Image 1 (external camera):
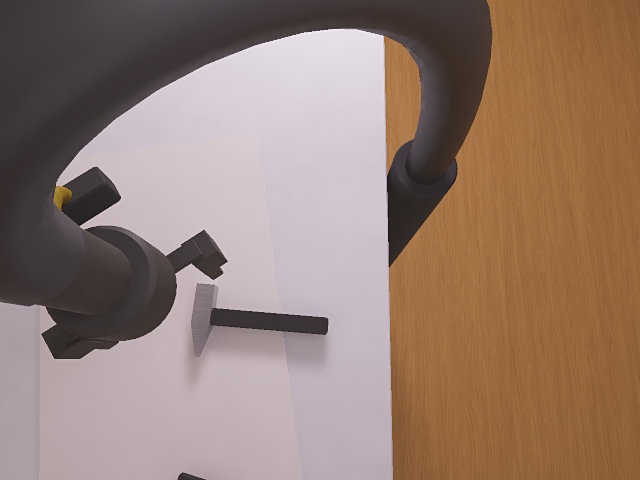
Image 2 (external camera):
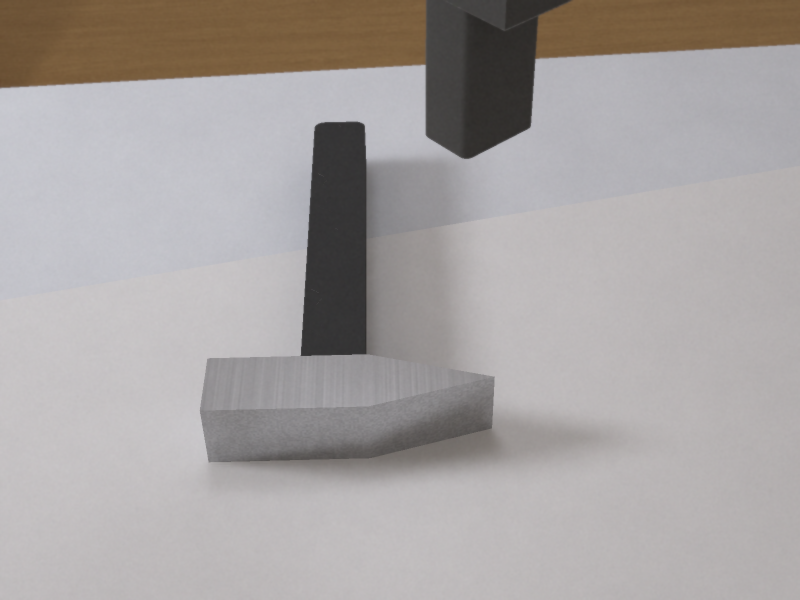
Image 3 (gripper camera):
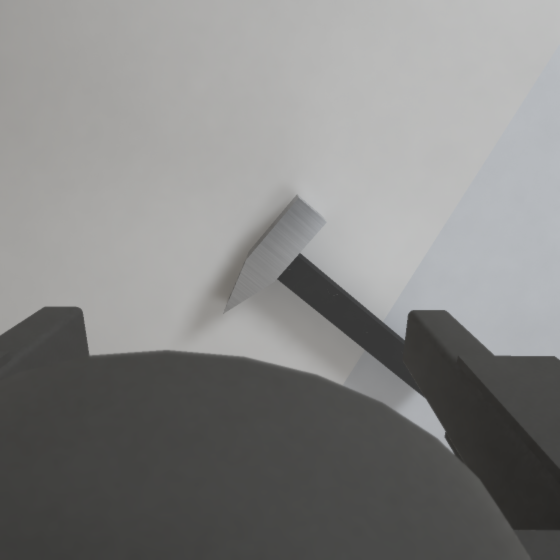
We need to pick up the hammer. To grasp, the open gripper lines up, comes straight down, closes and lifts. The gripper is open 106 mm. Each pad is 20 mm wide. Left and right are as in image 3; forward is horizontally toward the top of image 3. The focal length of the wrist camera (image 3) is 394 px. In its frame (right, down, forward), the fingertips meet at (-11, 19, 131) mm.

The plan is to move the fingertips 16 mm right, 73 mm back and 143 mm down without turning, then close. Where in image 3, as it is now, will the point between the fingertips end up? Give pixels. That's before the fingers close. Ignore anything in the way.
(285, 341)

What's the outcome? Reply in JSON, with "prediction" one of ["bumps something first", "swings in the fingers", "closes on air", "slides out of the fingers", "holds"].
{"prediction": "bumps something first"}

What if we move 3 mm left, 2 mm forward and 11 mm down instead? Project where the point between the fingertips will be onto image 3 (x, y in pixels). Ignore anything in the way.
(238, 316)

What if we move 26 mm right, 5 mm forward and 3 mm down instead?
(323, 317)

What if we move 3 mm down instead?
(247, 331)

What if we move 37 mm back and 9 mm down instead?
(250, 414)

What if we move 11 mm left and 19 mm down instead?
(221, 313)

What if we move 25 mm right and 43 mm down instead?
(310, 292)

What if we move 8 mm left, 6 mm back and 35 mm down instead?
(233, 311)
